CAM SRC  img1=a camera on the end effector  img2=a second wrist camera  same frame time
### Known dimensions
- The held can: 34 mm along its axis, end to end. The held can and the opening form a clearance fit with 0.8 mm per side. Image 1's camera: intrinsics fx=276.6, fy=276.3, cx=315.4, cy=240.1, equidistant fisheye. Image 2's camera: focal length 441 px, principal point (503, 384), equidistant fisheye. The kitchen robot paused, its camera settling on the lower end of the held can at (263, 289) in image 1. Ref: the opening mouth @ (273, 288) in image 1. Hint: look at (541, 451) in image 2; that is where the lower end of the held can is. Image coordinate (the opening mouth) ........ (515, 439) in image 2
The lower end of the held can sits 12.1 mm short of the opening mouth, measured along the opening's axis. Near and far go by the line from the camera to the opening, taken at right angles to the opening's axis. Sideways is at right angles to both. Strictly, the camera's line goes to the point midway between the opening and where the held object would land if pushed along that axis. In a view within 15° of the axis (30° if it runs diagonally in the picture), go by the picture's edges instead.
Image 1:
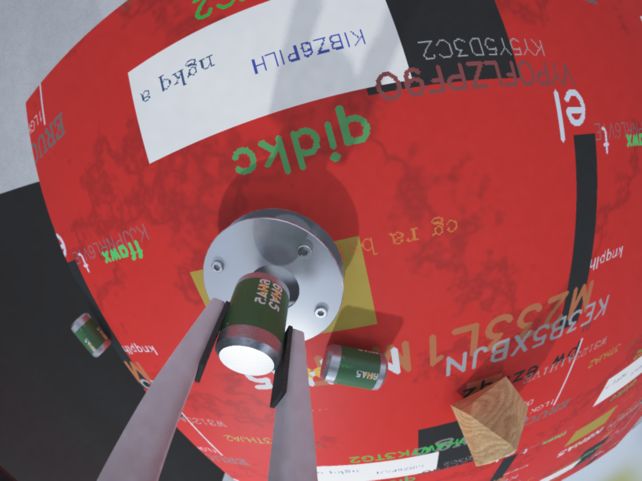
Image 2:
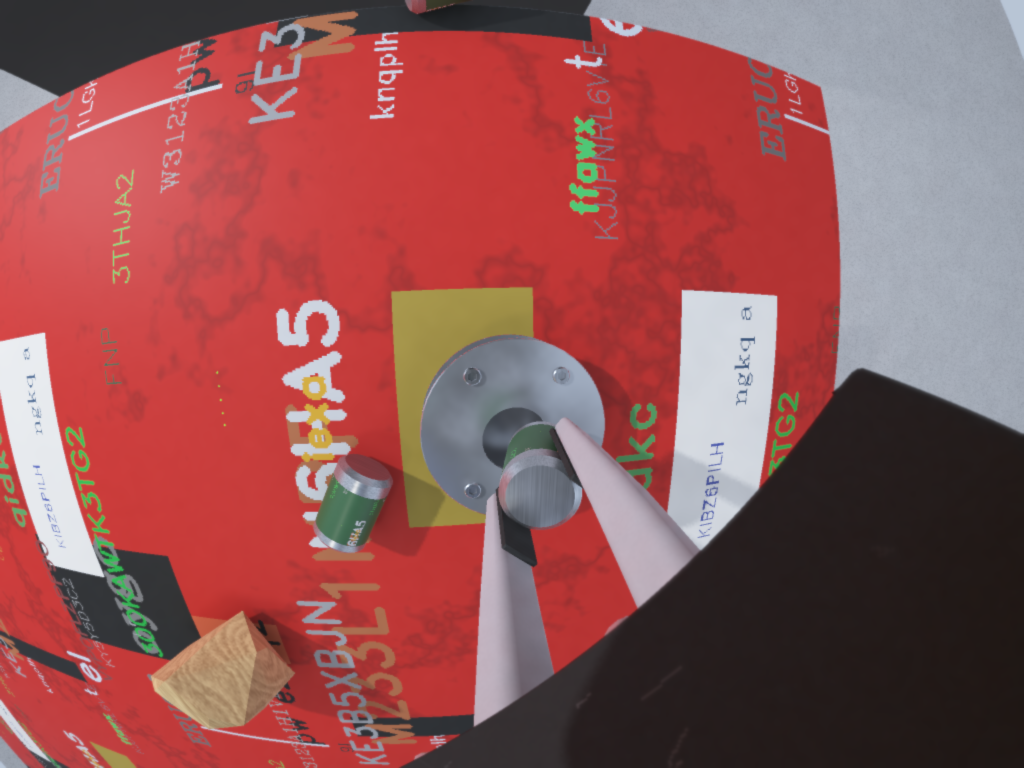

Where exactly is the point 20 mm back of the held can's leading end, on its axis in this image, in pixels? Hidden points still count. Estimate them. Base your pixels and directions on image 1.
(253, 328)
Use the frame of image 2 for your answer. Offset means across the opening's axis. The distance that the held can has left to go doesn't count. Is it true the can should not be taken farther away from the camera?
Yes
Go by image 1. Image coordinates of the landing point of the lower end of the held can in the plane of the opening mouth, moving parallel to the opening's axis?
(270, 276)
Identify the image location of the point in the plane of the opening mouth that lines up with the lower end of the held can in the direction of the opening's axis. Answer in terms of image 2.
(533, 440)
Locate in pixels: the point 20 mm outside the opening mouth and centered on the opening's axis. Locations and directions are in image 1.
(262, 314)
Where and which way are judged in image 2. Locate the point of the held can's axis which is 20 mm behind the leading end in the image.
(540, 475)
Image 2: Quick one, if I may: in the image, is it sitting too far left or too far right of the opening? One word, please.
right
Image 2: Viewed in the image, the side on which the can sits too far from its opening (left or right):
Right
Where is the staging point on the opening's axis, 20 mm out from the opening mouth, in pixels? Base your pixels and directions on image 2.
(526, 459)
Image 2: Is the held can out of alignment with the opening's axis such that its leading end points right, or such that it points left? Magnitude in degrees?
right, 12°
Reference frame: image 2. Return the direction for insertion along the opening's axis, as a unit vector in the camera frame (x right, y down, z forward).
[-0.14, -0.19, 0.97]
